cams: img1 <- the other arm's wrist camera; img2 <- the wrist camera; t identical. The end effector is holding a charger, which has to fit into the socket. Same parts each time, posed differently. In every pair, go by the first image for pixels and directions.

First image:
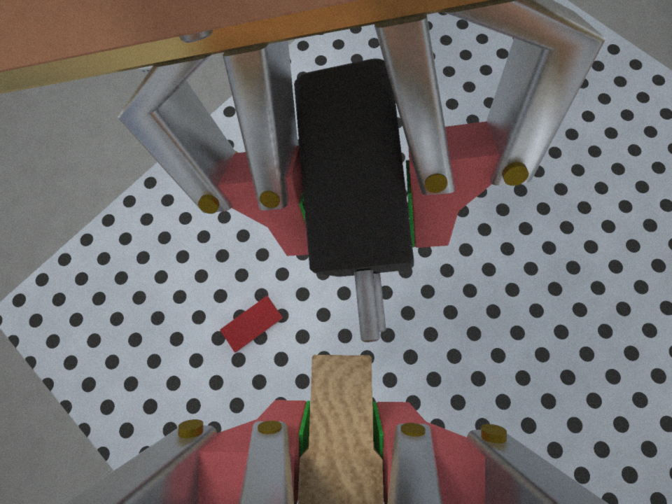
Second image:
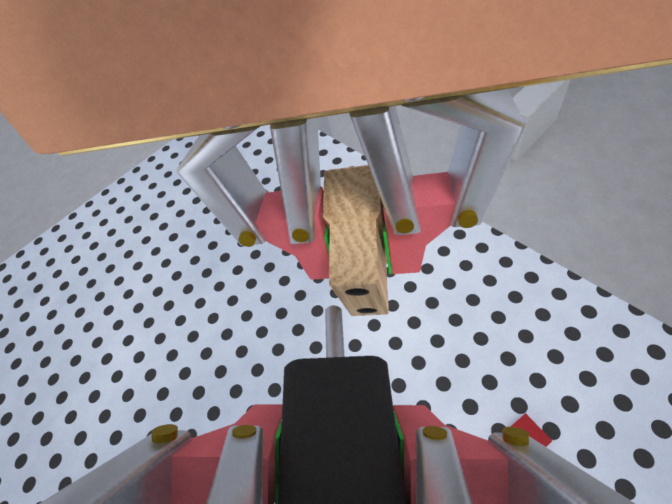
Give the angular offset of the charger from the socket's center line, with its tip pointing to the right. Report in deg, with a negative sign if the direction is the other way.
5

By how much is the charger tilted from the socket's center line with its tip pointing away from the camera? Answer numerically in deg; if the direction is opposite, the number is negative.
15

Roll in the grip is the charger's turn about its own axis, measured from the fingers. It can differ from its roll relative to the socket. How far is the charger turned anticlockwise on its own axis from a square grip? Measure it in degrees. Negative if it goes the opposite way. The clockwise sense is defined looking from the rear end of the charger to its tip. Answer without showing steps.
0
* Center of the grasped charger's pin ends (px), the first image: (374, 335)

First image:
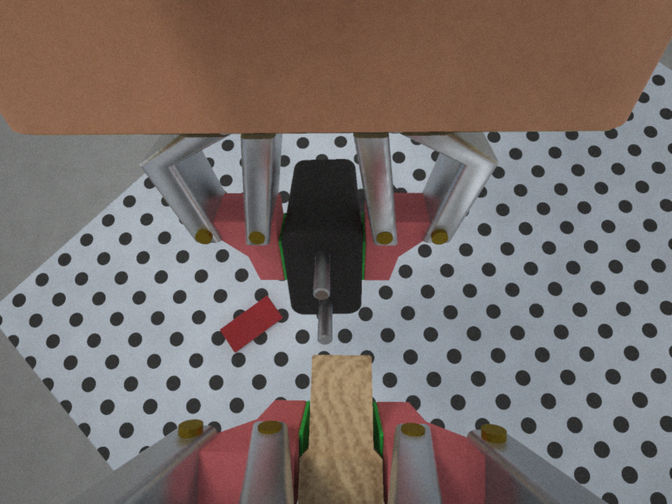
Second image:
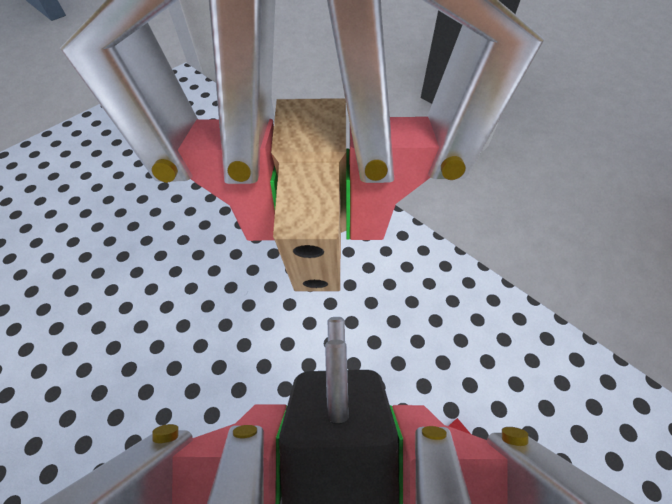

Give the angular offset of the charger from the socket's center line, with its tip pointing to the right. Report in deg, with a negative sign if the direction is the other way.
1

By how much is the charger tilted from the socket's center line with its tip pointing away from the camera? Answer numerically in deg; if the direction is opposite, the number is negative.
-29

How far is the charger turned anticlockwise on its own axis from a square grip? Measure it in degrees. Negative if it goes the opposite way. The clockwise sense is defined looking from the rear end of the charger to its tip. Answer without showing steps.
0
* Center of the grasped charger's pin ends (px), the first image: (323, 319)

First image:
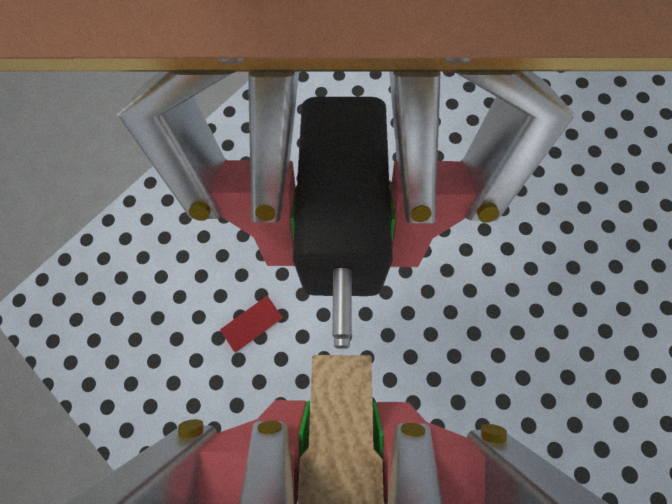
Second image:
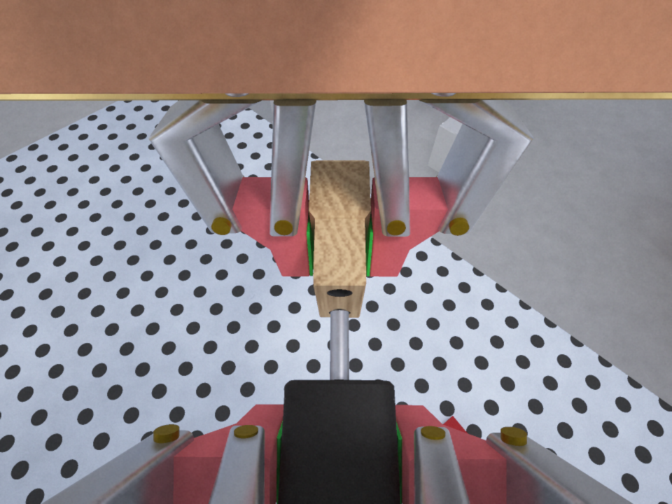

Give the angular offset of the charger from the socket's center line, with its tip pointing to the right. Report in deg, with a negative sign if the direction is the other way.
0

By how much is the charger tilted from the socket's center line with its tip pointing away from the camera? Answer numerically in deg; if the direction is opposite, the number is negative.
0

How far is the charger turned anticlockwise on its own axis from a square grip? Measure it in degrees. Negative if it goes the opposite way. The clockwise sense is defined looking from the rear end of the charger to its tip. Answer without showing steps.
0
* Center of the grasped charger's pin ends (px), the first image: (341, 343)

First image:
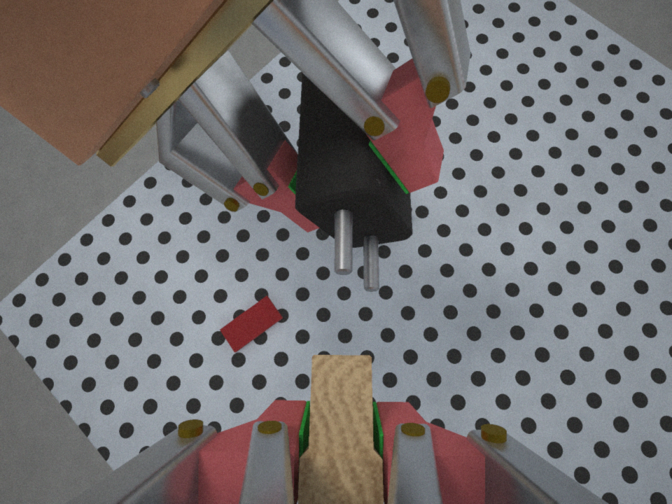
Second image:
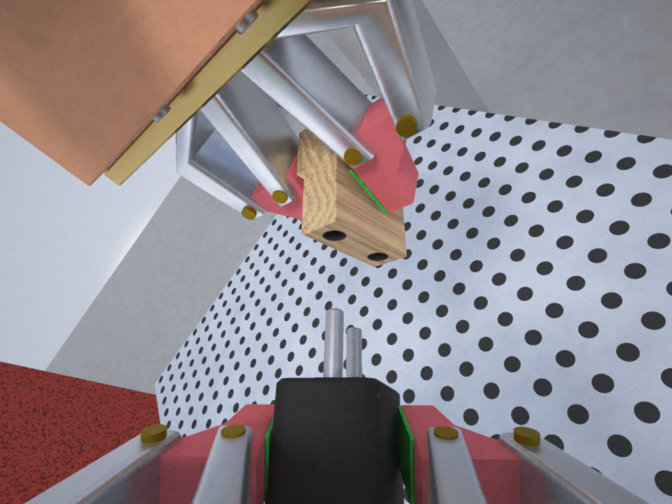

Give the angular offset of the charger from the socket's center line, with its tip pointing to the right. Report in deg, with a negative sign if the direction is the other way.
0

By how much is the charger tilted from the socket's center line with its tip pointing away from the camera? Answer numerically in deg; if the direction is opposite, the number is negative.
2

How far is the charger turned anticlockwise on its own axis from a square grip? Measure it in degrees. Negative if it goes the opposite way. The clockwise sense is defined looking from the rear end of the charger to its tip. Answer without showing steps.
16
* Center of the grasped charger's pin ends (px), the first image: (358, 282)

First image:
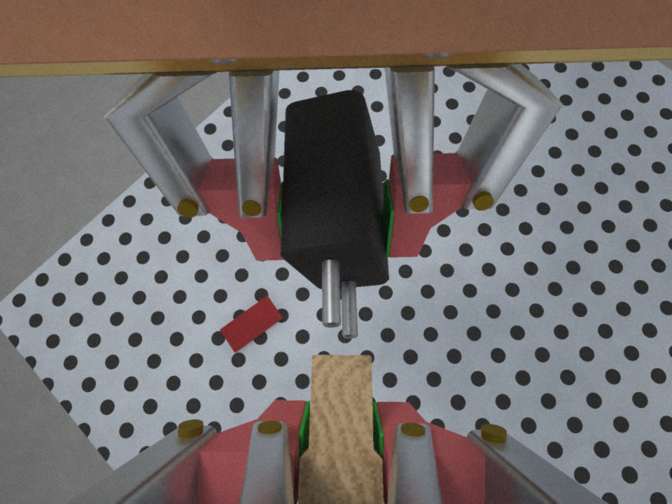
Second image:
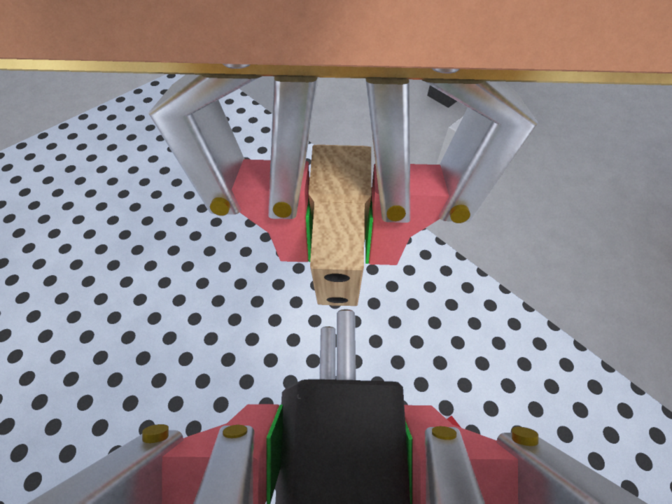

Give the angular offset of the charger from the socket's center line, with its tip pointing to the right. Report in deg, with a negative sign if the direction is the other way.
2

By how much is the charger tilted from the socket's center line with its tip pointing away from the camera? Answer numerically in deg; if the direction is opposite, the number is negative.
0

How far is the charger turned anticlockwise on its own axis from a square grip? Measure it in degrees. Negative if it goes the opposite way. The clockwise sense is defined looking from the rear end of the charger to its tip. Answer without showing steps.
-15
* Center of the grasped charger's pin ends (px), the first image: (341, 332)
